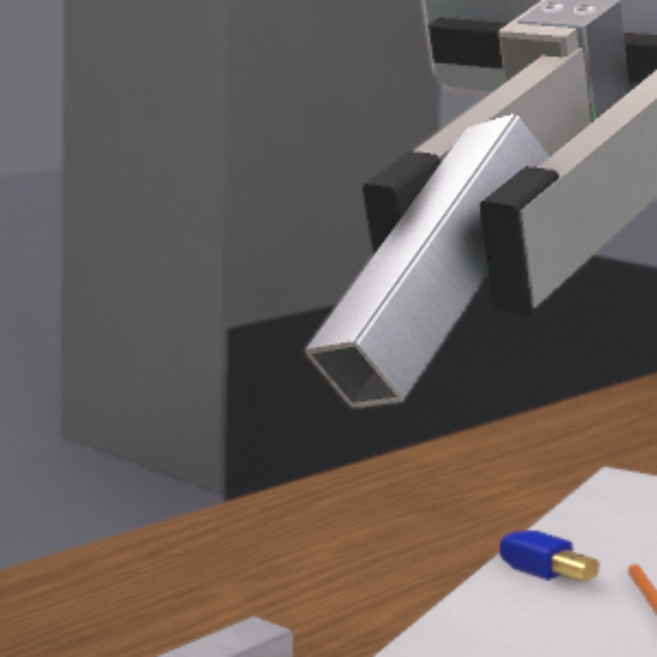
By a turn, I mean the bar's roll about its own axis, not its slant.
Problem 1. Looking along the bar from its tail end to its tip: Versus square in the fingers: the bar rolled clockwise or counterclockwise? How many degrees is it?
clockwise, 23°

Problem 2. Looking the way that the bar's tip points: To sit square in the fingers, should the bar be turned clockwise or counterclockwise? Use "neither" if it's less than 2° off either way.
counterclockwise

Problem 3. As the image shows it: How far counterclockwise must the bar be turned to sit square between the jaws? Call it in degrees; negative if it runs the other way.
-23
